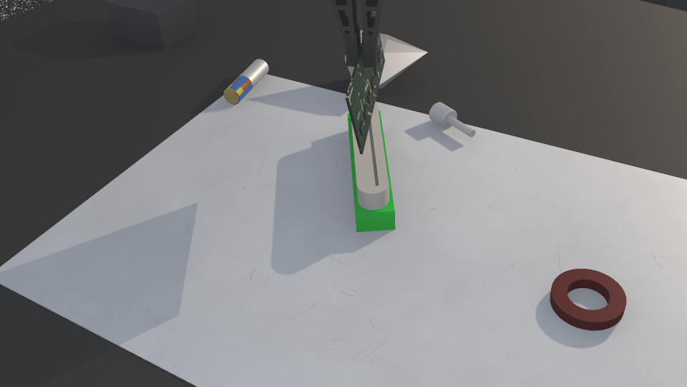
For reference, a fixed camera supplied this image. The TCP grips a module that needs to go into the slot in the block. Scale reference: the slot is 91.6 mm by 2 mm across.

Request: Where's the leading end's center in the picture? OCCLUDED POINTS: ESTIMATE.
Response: (373, 104)

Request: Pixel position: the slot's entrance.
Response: (371, 141)

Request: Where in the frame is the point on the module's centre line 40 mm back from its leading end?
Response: (360, 49)

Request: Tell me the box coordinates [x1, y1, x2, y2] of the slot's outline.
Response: [366, 105, 378, 183]

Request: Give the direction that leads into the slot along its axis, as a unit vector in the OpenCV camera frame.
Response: [0.07, 0.77, 0.63]

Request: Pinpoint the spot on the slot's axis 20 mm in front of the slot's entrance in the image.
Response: (370, 115)

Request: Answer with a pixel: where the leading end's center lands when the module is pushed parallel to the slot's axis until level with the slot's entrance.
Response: (375, 141)

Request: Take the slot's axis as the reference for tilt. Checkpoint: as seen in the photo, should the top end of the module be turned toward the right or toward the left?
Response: right

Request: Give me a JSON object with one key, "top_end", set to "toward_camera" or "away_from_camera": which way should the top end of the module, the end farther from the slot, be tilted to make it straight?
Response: {"top_end": "away_from_camera"}

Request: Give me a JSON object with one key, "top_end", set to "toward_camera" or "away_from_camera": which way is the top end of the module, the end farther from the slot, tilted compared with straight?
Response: {"top_end": "toward_camera"}

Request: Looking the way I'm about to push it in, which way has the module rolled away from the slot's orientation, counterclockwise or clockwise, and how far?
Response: Clockwise, 13°.

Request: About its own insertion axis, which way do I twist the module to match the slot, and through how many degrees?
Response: Counterclockwise, through 13 degrees.

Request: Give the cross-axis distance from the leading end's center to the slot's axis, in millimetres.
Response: 2.1 mm
